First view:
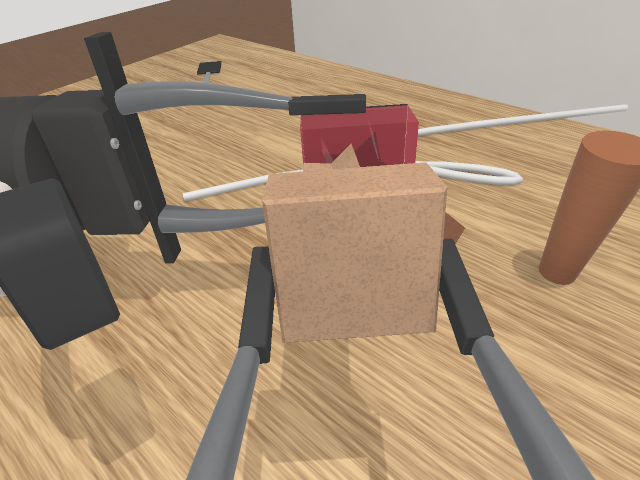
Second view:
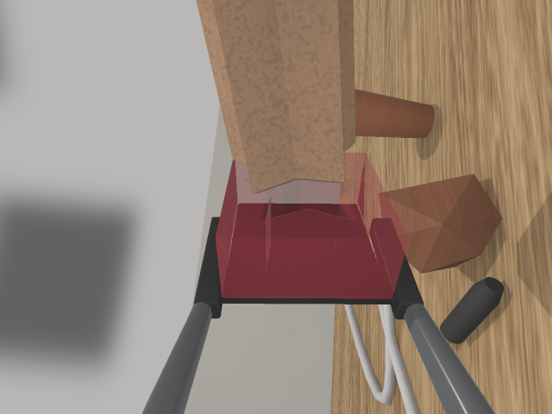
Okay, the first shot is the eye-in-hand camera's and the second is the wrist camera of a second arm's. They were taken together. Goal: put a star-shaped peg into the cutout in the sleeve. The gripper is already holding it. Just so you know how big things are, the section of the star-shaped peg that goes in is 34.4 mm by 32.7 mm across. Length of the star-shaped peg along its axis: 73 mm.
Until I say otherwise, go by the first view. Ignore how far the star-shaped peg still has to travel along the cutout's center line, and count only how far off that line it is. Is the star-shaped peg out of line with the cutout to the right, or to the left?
left
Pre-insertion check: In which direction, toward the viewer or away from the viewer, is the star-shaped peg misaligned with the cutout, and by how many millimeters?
Toward the viewer, 5.7 mm
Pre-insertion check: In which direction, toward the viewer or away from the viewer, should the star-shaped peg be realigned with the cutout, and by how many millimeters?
Away from the viewer, 5.7 mm
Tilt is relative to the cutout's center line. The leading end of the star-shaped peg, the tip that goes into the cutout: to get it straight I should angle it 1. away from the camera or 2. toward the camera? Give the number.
2
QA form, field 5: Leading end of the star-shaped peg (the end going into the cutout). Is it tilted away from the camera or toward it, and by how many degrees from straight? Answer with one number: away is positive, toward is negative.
8°
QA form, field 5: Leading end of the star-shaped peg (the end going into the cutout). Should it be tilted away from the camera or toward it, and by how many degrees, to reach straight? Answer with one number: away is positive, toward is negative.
-8°
